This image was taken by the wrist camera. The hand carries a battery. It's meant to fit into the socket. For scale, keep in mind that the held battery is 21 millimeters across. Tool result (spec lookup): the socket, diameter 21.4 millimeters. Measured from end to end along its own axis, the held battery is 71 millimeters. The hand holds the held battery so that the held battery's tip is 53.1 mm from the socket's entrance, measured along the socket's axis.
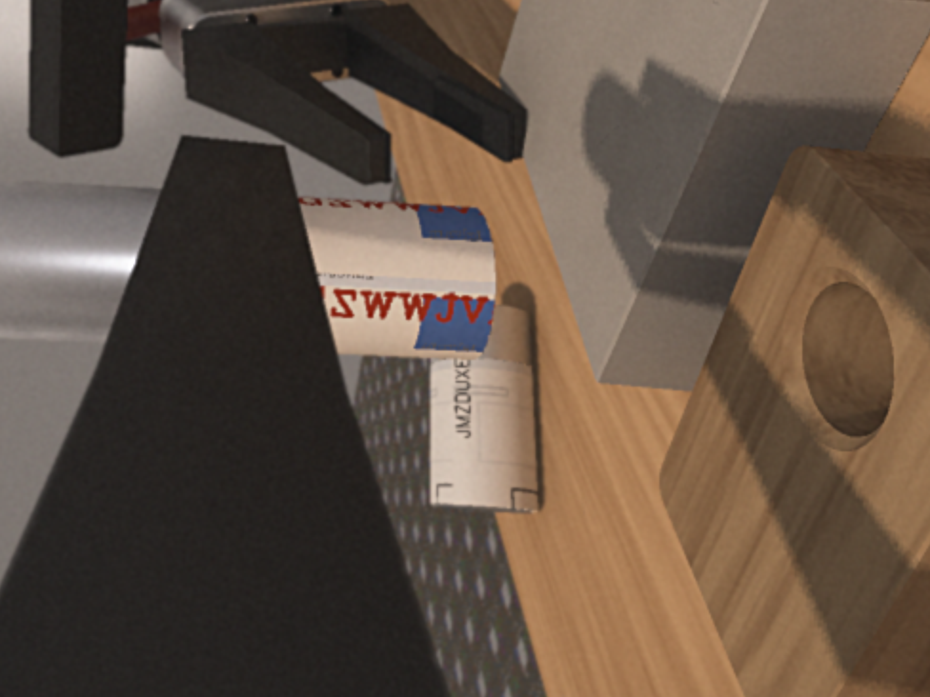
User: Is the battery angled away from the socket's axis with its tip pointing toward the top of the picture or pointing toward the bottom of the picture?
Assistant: up
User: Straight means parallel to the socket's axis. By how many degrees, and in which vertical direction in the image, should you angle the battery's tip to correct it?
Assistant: 2.4° down
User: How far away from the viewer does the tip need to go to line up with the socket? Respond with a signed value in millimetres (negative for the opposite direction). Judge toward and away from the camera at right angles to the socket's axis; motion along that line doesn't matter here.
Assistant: 1.5
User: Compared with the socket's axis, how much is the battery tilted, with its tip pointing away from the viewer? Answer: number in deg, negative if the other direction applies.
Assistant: 1.3
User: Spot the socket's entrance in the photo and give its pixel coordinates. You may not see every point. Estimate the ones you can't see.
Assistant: (833, 356)
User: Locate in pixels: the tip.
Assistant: (474, 282)
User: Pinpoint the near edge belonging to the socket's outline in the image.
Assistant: (883, 362)
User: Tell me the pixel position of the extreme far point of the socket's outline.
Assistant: (789, 351)
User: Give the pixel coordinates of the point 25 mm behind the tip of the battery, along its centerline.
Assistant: (298, 272)
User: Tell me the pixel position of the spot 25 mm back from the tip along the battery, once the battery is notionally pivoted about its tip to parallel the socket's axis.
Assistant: (298, 265)
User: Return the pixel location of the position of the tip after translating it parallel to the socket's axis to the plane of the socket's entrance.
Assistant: (838, 317)
